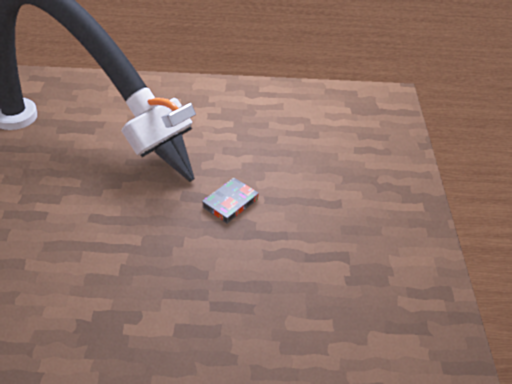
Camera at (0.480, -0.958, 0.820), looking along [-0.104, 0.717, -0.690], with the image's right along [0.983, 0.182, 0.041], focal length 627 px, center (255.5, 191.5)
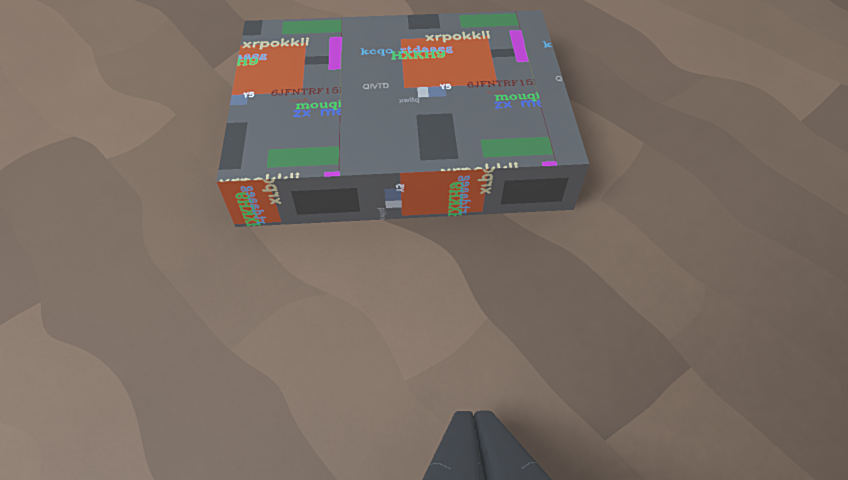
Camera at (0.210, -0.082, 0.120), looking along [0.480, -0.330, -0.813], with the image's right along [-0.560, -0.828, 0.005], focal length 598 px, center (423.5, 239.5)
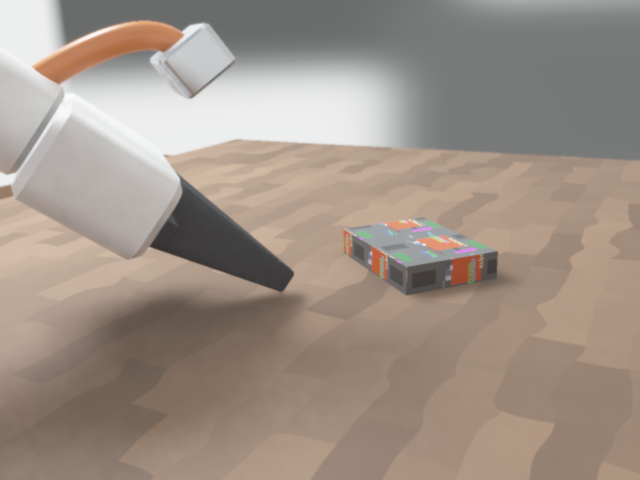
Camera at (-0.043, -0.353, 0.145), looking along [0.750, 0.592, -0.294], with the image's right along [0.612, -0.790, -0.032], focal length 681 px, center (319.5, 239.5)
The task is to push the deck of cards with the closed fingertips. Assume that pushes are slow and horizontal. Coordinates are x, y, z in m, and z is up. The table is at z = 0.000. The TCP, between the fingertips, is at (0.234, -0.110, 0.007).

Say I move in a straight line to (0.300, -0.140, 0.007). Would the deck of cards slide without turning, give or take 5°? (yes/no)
yes

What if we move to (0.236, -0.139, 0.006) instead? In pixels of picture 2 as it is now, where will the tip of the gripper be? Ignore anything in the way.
(577, 351)

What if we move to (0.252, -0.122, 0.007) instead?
(467, 333)

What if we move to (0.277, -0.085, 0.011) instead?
(247, 325)
